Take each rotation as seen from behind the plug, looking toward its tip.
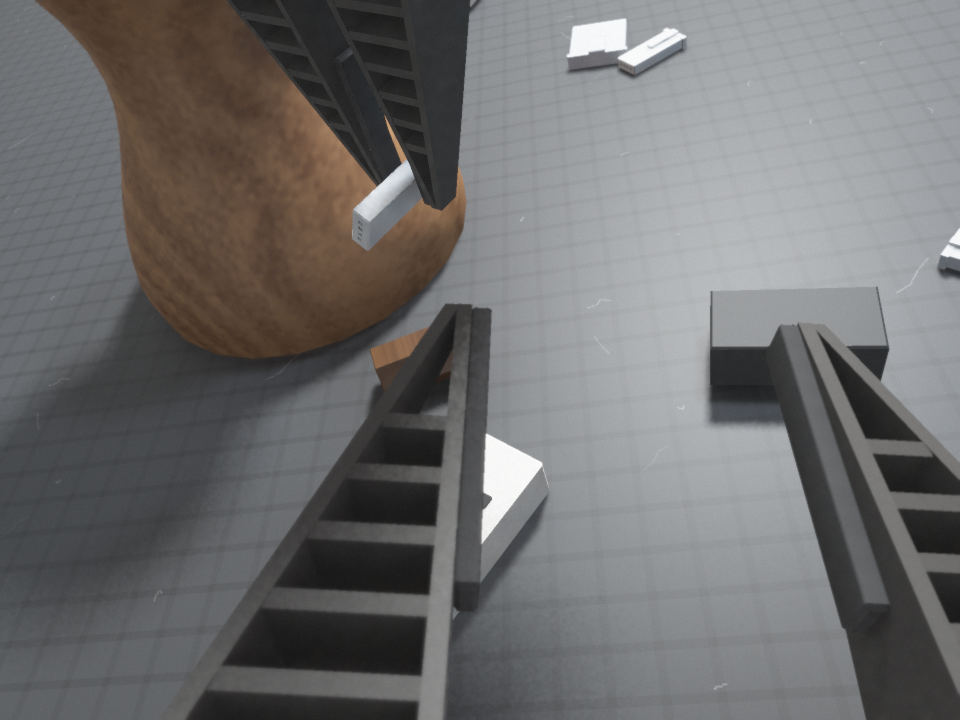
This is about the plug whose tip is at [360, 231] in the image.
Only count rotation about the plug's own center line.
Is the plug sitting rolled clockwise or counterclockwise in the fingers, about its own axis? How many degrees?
30° counterclockwise
